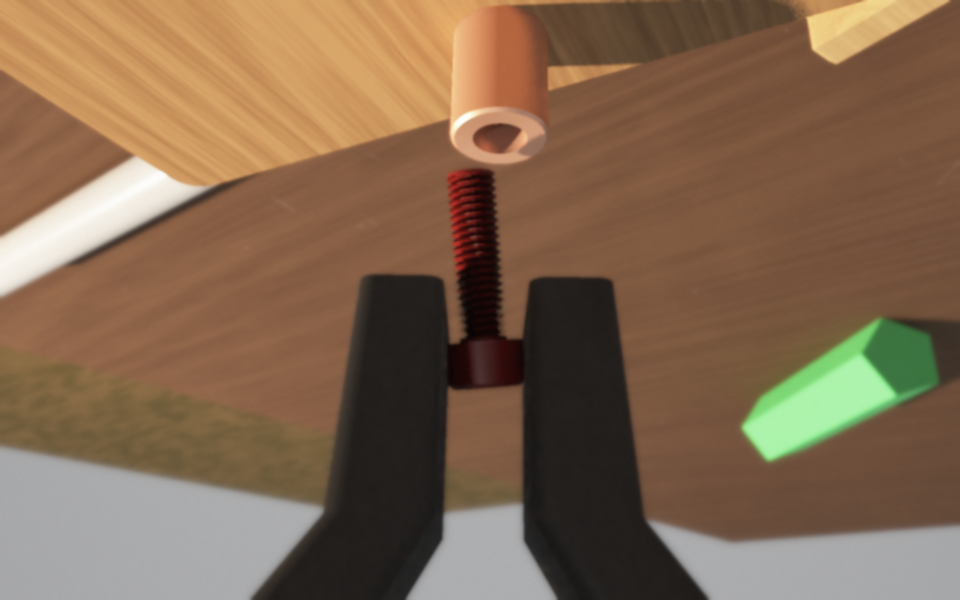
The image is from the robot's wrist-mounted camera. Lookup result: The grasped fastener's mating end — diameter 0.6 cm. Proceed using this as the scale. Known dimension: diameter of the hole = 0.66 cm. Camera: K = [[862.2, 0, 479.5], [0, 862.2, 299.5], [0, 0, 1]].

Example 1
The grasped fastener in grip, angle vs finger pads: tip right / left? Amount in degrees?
5° left
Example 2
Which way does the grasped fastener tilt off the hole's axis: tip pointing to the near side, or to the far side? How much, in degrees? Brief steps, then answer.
If it were straight, the grasped fastener would be seen about 59° from end-on
It's seen about 77° from end-on
Its rear end leans 77 - 59 = 18° to the far side, so its tip points to the near side
Answer: 18° to the near side
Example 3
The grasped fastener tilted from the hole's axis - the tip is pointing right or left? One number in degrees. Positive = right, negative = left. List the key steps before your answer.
Tip at [470, 173]
20 mm back along its center line: [483, 338]
If it were straight, that would be at [467, 327]
The difference has a component of 15.8 px right
At about 8.67 px/mm, that's 15.8 / 8.67 = 1.8 mm
Its rear end leans asin(1.8 / 20) = 5° that way, so its tip points left
Answer: -5
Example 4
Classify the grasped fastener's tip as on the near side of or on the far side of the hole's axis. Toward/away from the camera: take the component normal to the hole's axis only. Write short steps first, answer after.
Tip at [470, 173], hole at [499, 139]
Gap along the axis ≈ 4.0 mm
Pushed straight in, it lands at [471, 144]
Its miss has a component of 6.3 px to the far side
Scale that way ≈ 4.6 px/mm
Offset = 6.3 / 4.6 = 1.4 mm
Answer: Far side
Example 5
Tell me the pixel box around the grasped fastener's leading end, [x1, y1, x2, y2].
[447, 167, 494, 178]
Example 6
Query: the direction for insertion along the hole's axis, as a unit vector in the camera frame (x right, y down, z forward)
[0.02, -0.92, 0.39]
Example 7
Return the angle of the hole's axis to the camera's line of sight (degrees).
56
